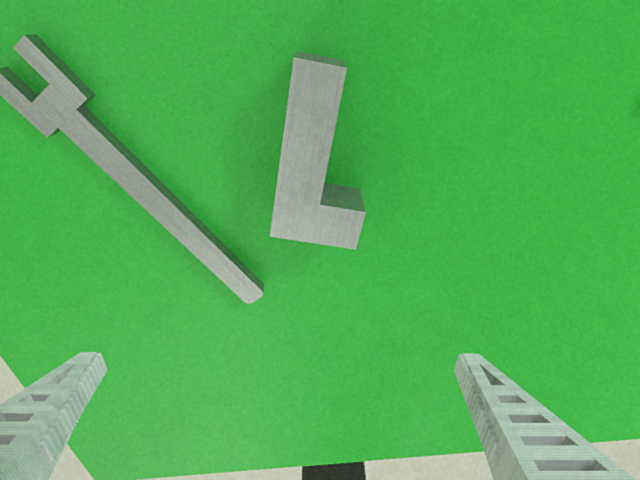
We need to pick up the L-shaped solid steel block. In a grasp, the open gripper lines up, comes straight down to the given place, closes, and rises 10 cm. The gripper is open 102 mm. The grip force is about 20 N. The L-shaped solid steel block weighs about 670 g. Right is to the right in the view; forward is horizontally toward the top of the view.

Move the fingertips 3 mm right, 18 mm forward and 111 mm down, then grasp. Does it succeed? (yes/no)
yes

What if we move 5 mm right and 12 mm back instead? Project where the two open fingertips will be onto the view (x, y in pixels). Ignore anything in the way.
(133, 389) and (465, 390)

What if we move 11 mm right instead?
(142, 360) and (493, 362)

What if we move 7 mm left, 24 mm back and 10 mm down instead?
(117, 389) and (414, 389)

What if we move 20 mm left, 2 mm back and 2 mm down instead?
(43, 361) and (386, 362)

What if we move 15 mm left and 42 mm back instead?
(94, 447) and (391, 448)

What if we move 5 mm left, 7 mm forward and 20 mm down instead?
(112, 297) and (426, 299)

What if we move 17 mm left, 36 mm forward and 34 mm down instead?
(67, 198) and (389, 201)
